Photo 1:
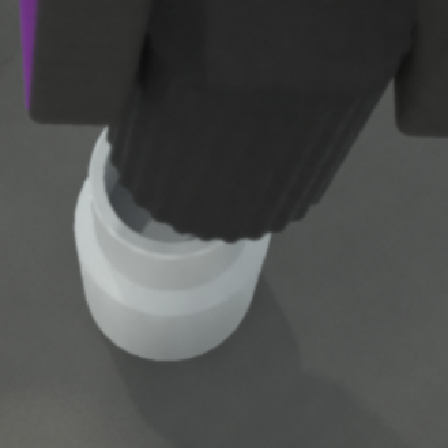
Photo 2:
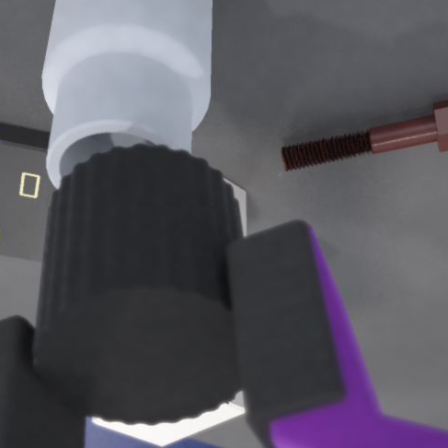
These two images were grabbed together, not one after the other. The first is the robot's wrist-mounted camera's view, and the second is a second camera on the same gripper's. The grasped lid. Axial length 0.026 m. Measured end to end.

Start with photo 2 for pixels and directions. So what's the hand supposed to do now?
Tilt the grasped lid's rear end 3 deg to the left and 11 deg further from the camera, pivoting on its leading end. Move the grasped lid 4.6 mm to the left and 2.8 mm further from the camera. Then push it straight on.
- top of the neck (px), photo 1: x=175, y=173
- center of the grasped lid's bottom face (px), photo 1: x=222, y=135
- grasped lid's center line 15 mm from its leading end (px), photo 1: x=251, y=59
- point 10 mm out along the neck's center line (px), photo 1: x=176, y=141
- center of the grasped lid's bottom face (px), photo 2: x=144, y=222
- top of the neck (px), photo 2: x=118, y=174
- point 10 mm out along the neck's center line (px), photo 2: x=113, y=225
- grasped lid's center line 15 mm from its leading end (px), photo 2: x=146, y=298
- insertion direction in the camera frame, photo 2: [0.03, -0.85, 0.52]
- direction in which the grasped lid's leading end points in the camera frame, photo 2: [-0.04, -0.75, 0.67]
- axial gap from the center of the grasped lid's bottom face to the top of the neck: 10.9 mm
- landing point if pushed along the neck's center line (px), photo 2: x=149, y=165
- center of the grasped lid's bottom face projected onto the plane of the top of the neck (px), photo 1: x=217, y=171
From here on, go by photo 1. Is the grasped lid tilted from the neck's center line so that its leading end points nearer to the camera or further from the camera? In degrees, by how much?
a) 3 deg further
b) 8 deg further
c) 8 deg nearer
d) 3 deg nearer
c
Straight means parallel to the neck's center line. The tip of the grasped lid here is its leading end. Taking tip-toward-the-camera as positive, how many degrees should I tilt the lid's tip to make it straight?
-8 degrees
